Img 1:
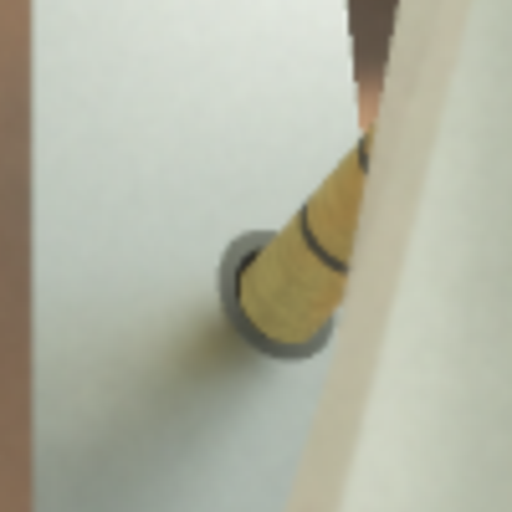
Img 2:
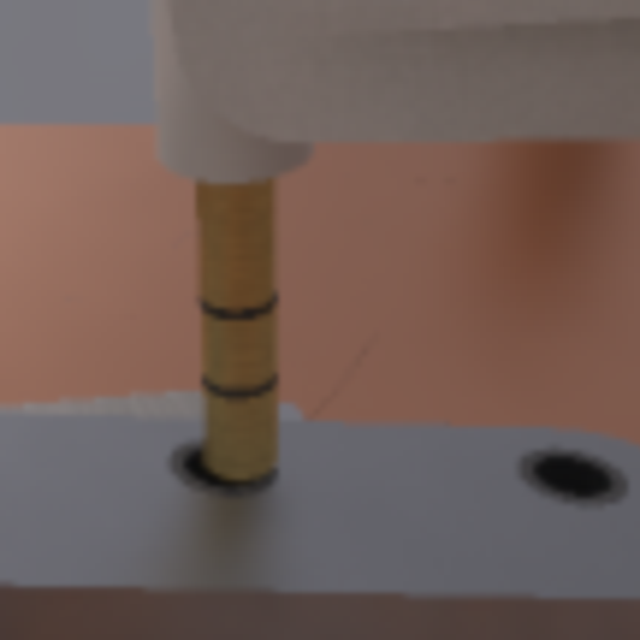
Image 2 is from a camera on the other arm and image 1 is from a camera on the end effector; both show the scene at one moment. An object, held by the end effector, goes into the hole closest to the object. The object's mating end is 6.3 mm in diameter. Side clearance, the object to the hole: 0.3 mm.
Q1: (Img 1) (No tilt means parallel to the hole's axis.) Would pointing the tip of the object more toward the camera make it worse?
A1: Yes

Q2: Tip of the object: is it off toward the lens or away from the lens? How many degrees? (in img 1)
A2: Toward the lens, 4.3°

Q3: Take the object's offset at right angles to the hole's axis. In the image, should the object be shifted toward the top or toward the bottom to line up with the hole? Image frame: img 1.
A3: Toward the top

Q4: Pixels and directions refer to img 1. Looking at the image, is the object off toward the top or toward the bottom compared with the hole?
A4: It's off toward the bottom of the image.

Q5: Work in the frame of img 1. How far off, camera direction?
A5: 1.6 mm too close to the camera.

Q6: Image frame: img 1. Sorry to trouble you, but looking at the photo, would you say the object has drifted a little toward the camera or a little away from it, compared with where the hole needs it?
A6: toward

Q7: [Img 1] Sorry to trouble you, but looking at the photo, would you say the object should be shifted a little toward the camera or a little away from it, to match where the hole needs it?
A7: away

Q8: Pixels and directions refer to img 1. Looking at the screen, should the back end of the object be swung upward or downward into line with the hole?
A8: downward
